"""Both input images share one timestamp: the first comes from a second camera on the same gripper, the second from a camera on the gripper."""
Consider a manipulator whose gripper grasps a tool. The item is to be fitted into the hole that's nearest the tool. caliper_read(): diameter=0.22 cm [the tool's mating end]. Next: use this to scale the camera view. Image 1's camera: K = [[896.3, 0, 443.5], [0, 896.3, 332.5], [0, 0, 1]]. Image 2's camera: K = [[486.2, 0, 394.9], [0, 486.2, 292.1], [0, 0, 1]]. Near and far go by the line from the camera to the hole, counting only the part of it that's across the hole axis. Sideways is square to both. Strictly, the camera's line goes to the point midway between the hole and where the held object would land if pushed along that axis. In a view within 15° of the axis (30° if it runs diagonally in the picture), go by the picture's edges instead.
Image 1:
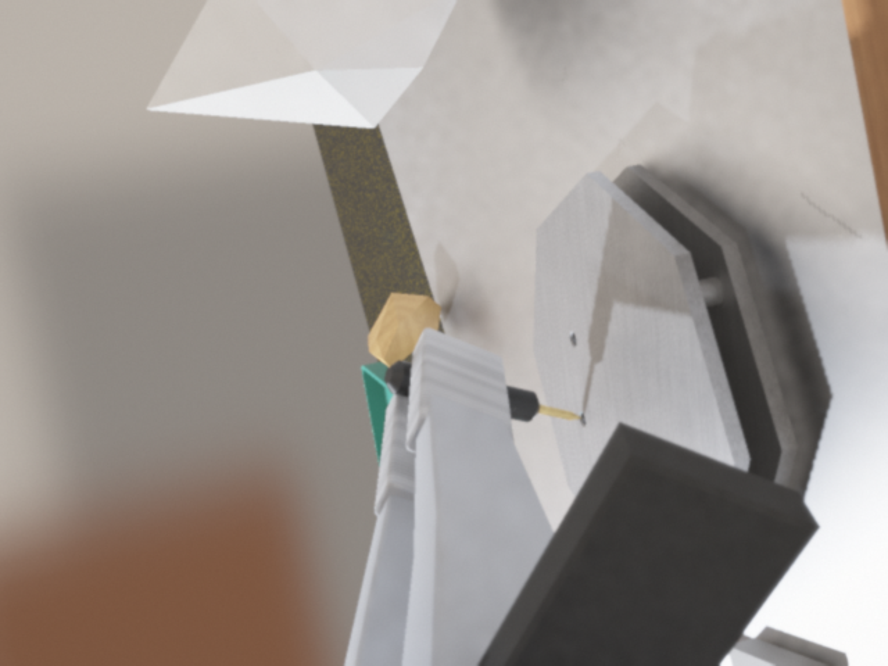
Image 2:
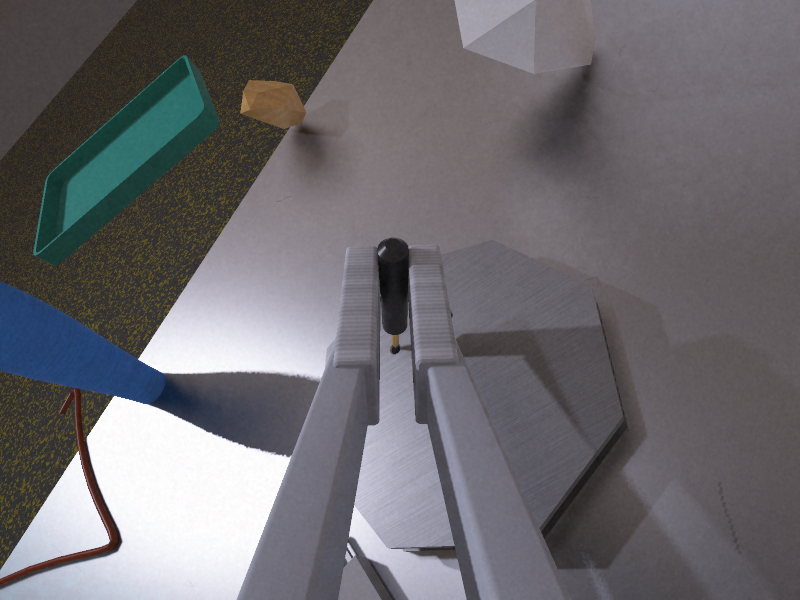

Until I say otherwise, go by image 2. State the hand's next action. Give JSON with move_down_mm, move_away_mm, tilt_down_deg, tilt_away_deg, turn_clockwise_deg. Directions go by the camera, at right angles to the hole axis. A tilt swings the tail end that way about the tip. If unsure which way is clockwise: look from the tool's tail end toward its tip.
{"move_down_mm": 0.3, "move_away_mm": 0.1, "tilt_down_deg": 20, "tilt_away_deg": 19, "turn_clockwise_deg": 0}
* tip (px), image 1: [581, 418]
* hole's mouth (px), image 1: [582, 419]
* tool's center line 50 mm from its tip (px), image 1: [394, 376]
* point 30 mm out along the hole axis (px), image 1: [463, 446]
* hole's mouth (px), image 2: [395, 348]
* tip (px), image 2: [395, 348]
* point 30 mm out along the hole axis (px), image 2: [343, 305]
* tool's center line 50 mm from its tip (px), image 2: [392, 248]
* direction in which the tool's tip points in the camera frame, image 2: [0.01, 0.56, 0.83]
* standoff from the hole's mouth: 0.2 mm
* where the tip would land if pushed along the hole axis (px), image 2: [395, 348]
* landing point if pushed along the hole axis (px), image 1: [582, 418]
